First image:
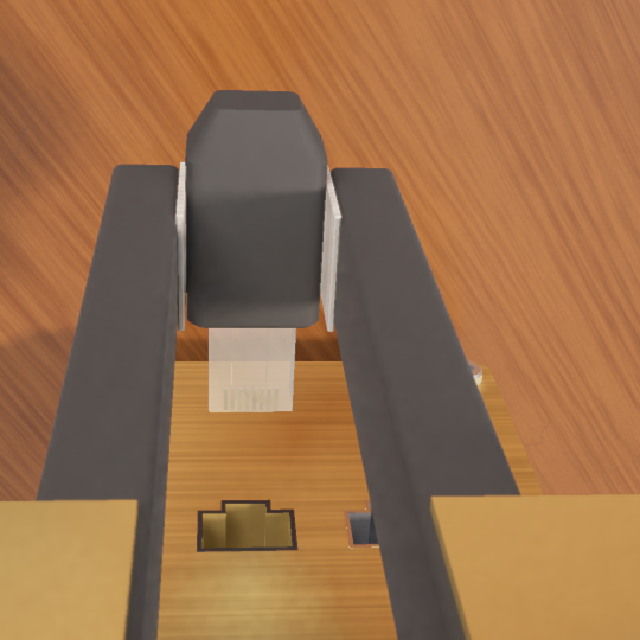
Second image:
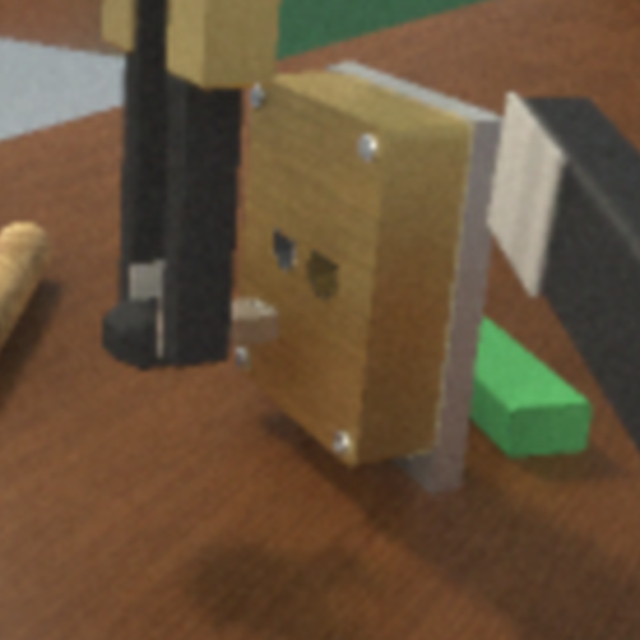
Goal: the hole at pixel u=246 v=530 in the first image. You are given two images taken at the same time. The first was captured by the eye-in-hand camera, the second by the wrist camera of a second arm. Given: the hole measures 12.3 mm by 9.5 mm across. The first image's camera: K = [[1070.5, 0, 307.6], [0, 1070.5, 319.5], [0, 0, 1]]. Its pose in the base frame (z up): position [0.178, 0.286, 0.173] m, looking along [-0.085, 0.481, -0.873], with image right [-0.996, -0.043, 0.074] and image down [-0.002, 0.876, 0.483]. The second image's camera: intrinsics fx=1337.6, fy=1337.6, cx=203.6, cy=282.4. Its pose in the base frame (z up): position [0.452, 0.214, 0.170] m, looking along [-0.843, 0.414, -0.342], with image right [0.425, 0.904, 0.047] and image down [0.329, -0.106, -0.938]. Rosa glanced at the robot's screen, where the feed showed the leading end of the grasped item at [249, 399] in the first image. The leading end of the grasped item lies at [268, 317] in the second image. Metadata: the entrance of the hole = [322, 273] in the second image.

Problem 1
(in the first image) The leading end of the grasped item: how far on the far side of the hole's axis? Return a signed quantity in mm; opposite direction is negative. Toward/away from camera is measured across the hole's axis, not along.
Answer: 11
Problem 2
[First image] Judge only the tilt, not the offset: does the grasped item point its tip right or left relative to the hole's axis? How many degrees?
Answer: 0 deg
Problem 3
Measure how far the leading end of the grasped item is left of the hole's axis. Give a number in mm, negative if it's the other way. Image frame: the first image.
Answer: 0
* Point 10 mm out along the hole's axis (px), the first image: [247, 472]
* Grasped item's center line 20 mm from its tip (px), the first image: [252, 273]
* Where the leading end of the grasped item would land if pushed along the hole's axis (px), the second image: [318, 310]
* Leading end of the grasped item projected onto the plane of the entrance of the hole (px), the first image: [248, 483]
